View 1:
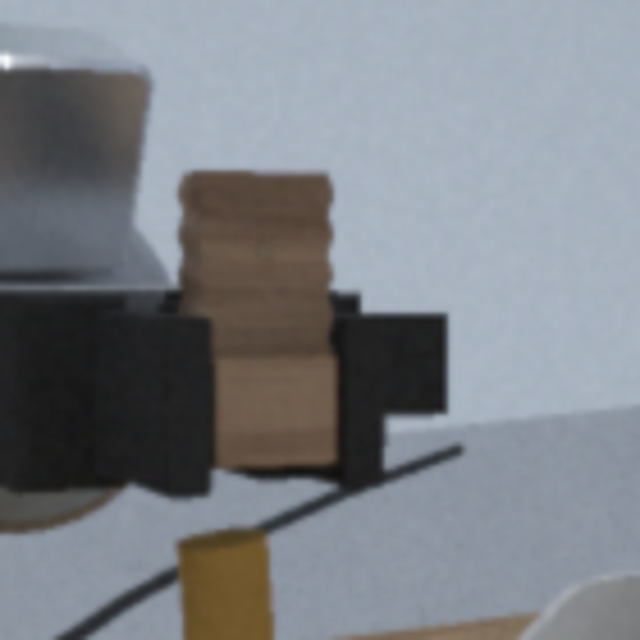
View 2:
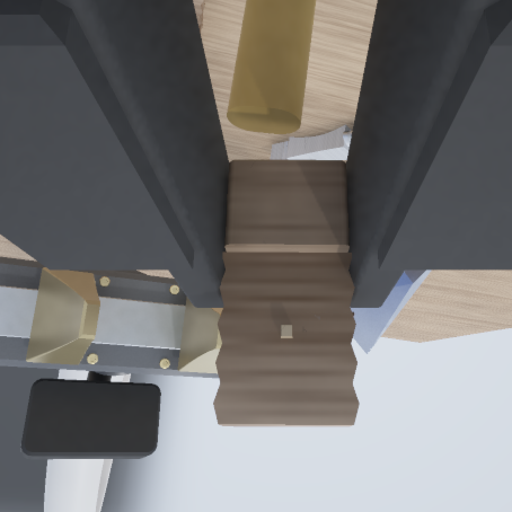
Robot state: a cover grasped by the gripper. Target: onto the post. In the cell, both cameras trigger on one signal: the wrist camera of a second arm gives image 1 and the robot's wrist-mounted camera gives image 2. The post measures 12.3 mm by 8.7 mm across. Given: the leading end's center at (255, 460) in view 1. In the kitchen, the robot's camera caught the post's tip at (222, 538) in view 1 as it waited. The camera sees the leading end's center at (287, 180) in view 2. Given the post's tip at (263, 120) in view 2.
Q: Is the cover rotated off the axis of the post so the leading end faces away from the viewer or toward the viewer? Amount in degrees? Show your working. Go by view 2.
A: If it were straight, the cover would be seen about 67° from end-on
It's seen about 63° from end-on
Its rear end leans 67 - 63 = 4° toward the viewer, so its leading end points away from the viewer
Answer: Away, 4°
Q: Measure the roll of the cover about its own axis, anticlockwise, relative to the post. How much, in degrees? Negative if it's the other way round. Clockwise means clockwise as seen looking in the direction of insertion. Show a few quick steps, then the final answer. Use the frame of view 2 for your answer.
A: Across its leading end, its midline runs from (233, 179) to (342, 180)
Matched to the post, that would run from (233, 179) to (342, 180)
So it's rolled about 0°
Answer: 0
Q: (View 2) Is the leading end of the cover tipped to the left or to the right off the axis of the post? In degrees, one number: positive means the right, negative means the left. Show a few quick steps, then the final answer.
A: Leading end at (287, 180)
30 mm back along its center line: (286, 371)
If it were straight, that would be at (263, 371)
The difference has a component of 22.1 px to the right
At about 7.03 px/mm, that's 22.1 / 7.03 = 3.1 mm
Its rear end leans asin(3.1 / 30) = 6° that way, so its leading end points to the left
Answer: -6
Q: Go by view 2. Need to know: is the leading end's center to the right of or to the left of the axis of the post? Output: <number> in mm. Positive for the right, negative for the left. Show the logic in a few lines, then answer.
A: Leading end at (287, 180), post at (263, 120)
Gap along the axis ≈ 9.8 mm
Pushed straight on, it lands at (294, 126)
Its miss has a component of 31.6 px to the right
Scale that way ≈ 6.05 px/mm
Offset = 31.6 / 6.05 = 5.2 mm
Answer: +5.2
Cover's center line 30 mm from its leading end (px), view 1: (255, 229)
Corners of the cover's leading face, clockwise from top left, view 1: (172, 458), (292, 452), (339, 463), (214, 469)
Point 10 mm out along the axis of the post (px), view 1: (216, 464)
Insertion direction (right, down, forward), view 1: [0.07, 0.98, 0.20]
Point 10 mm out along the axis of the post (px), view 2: (255, 176)
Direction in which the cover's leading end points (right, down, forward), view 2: [0.00, -0.93, 0.37]
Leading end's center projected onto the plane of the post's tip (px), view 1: (260, 533)
